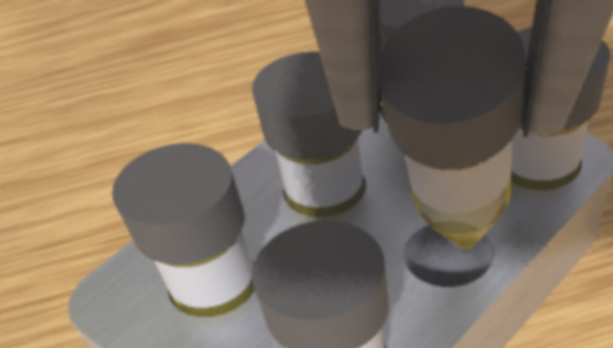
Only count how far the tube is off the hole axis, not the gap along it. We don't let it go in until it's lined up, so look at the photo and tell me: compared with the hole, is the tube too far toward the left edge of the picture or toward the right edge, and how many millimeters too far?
Toward the right edge, 3.3 mm
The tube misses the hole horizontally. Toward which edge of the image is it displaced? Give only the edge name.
right
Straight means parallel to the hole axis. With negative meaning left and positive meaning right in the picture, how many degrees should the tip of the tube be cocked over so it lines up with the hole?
-4°
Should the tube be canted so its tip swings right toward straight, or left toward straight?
Left
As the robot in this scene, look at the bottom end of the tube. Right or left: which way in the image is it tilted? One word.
right
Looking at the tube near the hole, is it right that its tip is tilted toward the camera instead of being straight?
No
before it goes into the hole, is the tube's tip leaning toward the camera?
no
